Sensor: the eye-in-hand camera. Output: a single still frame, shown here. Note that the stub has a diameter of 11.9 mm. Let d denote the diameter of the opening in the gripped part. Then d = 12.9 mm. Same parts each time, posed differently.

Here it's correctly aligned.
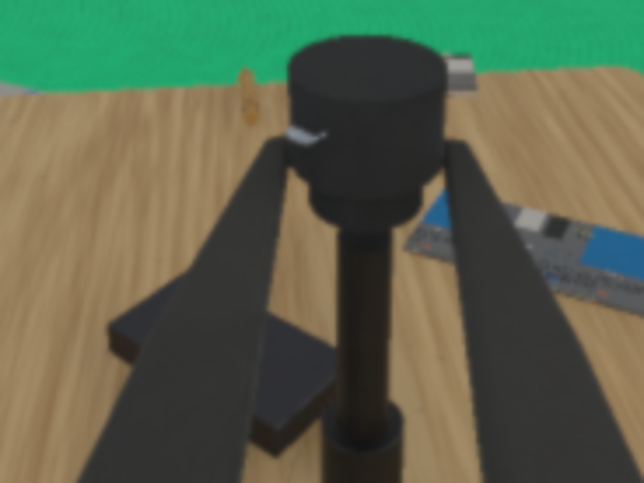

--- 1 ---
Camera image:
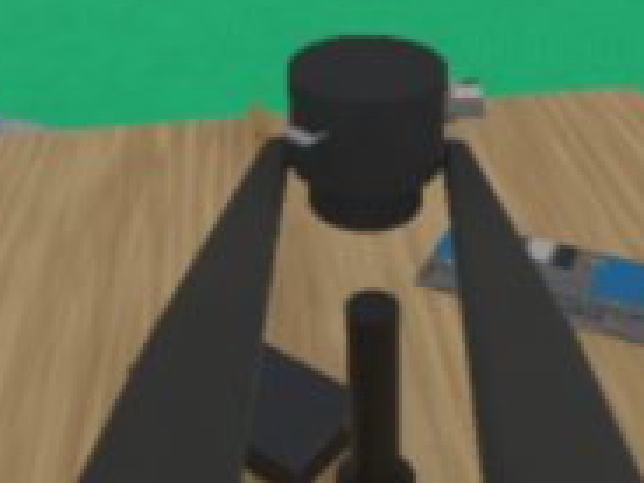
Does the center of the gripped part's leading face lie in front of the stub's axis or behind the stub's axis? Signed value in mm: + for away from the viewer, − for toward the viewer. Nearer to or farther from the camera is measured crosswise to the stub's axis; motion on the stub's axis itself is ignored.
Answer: -1.1
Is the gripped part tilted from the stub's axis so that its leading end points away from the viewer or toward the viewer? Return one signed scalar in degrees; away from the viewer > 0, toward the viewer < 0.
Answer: 0
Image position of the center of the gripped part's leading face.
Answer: (365, 200)
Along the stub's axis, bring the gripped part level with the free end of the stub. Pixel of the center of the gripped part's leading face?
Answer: (368, 309)

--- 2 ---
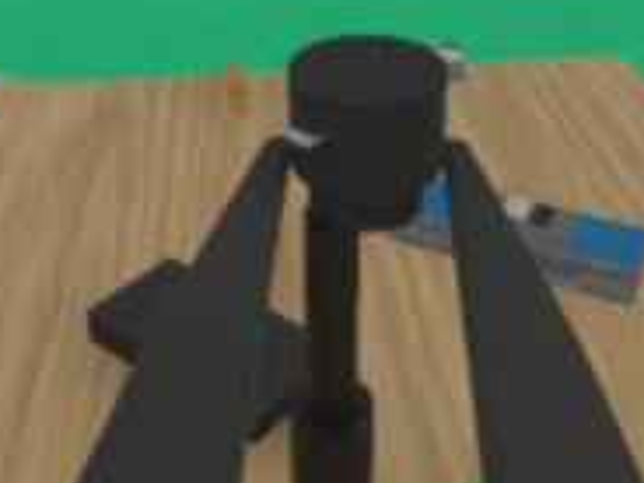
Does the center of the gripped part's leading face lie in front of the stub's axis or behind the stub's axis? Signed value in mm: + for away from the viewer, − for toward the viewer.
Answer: 0.6
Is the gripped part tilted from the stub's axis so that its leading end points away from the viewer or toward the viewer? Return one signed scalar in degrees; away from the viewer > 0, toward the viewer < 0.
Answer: 1
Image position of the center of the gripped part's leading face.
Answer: (365, 200)
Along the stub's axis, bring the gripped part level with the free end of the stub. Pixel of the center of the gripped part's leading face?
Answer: (365, 211)

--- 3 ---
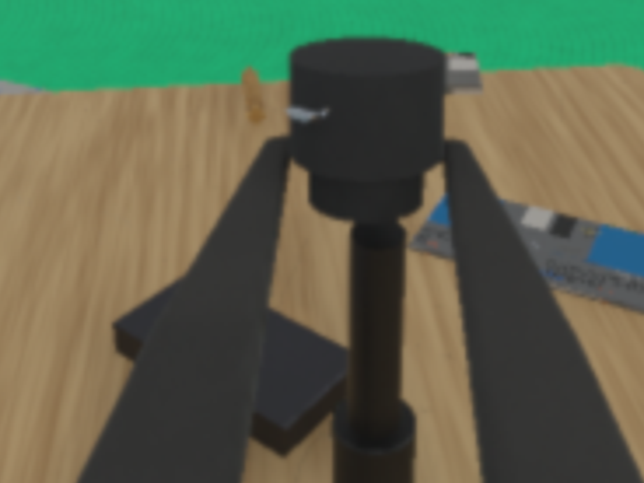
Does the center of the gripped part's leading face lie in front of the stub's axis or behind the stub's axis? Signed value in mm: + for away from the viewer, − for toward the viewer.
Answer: -0.5
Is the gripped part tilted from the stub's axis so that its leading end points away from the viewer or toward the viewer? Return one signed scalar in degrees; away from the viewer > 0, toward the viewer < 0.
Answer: -10
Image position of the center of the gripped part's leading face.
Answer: (366, 200)
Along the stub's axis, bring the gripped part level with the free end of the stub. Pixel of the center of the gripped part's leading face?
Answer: (365, 233)

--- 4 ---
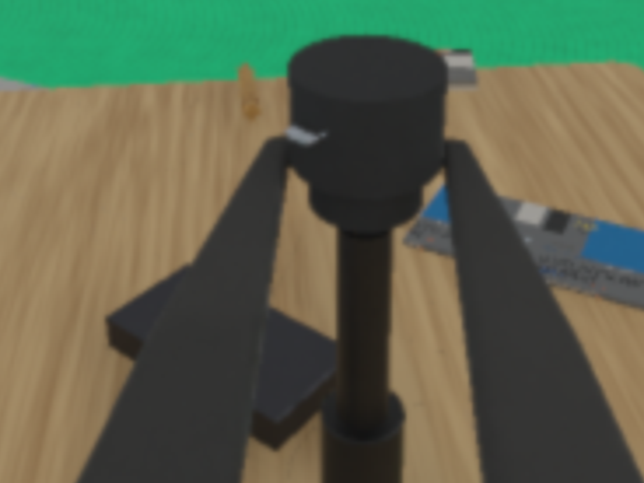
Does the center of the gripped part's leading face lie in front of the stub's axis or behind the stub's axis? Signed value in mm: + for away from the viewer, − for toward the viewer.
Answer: 0.1
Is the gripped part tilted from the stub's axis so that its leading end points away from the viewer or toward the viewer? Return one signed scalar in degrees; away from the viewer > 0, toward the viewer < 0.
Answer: 0
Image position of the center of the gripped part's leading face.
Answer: (365, 200)
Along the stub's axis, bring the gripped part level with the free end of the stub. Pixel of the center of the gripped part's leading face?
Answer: (365, 222)

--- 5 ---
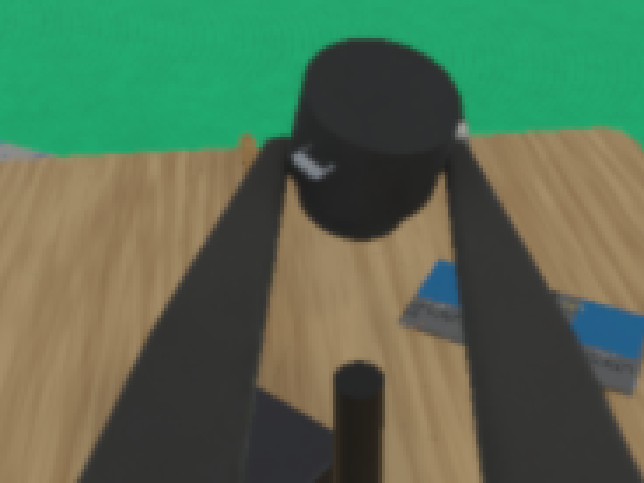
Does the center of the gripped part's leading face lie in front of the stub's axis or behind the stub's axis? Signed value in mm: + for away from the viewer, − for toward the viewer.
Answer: 0.1
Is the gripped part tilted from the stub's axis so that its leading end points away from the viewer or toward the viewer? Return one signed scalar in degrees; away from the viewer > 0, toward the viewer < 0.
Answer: 18
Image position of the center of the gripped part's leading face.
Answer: (351, 196)
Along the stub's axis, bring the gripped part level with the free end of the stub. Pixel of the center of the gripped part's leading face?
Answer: (350, 378)

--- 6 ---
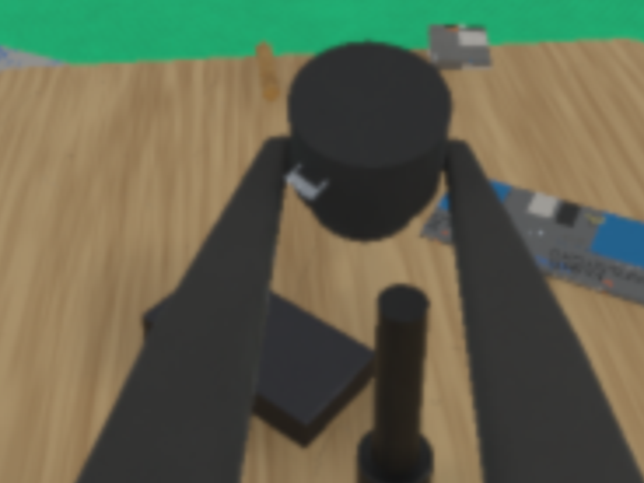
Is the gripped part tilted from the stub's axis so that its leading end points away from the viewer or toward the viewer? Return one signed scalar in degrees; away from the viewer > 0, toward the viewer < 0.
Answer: 17
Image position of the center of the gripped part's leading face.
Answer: (363, 195)
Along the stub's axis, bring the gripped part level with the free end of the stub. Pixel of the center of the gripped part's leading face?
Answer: (361, 300)

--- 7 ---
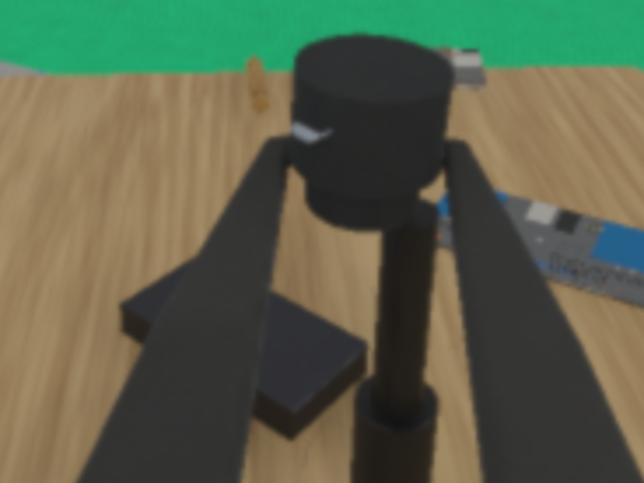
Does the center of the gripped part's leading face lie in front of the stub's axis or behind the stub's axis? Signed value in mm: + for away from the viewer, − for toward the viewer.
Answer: -2.3
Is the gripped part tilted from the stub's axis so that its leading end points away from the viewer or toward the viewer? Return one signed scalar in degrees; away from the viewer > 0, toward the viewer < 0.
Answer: 0
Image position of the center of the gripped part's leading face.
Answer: (361, 200)
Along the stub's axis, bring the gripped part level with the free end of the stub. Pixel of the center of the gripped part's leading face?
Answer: (360, 213)
